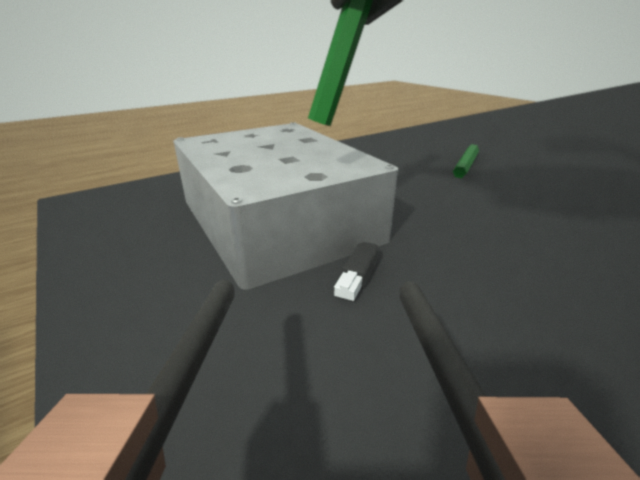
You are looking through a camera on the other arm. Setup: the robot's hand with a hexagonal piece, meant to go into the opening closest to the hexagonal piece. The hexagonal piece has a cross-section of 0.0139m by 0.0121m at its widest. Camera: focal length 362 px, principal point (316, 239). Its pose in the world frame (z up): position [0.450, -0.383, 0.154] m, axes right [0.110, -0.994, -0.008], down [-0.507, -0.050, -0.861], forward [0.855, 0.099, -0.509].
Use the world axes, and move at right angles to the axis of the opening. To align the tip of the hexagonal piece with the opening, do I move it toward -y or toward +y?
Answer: +y
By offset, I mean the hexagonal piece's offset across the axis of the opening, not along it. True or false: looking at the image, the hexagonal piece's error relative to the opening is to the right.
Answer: True
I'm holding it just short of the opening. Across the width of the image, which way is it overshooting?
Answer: To the right.
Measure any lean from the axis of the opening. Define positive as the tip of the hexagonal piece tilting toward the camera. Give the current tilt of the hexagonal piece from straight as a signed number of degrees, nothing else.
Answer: 8.3
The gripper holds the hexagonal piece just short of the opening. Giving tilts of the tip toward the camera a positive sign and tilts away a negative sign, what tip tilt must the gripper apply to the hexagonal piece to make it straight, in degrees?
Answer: -8.3°
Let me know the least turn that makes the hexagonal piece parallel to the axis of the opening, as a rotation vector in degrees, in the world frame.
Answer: [-18, -10, 0]
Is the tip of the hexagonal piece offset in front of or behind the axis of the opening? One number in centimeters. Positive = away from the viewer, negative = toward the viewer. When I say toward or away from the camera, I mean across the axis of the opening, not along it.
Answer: -0.35
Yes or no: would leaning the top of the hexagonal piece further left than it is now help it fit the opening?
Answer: yes
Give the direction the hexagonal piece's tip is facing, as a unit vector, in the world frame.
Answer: [-0.17, 0.31, -0.94]
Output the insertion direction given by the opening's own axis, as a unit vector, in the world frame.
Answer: [0.00, 0.00, -1.00]
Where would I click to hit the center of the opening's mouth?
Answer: (315, 176)
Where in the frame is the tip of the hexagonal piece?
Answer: (319, 122)
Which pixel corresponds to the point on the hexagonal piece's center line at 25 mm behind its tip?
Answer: (333, 76)
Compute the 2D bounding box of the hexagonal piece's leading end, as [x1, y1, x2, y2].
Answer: [308, 118, 330, 126]
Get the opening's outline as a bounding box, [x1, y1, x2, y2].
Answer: [304, 173, 327, 180]
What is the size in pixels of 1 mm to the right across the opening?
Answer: 1.6
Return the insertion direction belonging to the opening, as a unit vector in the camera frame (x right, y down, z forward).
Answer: [0.01, 0.86, 0.51]
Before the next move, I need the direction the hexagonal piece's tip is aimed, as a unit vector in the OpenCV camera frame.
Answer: [-0.32, 0.88, 0.36]
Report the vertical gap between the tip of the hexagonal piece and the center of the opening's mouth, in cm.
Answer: 3.38 cm
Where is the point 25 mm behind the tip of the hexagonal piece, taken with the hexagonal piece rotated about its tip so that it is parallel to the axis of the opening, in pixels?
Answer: (319, 74)
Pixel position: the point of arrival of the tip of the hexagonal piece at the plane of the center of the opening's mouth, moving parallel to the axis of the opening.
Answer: (319, 178)
